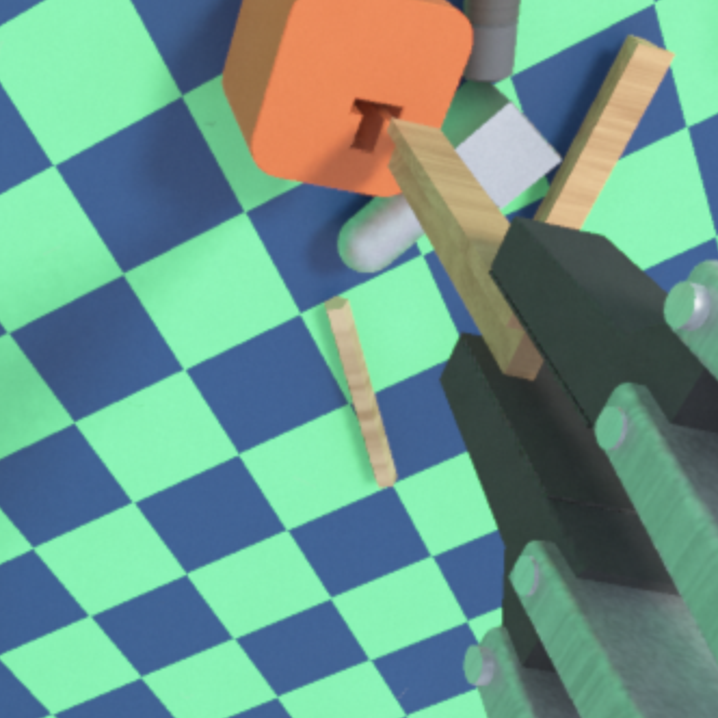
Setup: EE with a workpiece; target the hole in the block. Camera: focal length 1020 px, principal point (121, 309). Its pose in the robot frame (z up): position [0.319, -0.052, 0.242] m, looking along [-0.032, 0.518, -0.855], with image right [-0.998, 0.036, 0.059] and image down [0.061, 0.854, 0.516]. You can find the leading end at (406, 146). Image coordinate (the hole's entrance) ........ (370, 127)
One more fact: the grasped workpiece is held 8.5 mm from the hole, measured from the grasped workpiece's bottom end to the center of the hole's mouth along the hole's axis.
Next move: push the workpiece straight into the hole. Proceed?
Not yet. Tilt the workpiece's tail end 4° right, pivoting on its leading end. Shift the workpiece 5 mm left and 1 mm up in the image. Then push it straight in.

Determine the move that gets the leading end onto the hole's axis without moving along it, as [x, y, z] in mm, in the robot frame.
[5.1, -1.1, 0.0]

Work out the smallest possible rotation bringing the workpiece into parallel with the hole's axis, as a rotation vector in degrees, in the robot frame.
[-1, -4, 0]

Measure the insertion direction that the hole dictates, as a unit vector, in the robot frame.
[0.00, 0.00, -1.00]

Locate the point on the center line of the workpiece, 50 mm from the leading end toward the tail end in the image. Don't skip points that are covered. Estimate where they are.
(478, 259)

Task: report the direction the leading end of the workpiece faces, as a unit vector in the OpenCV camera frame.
[0.01, -0.50, 0.86]

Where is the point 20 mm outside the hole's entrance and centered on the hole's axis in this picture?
(398, 165)

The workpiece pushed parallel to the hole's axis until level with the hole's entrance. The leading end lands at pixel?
(394, 130)
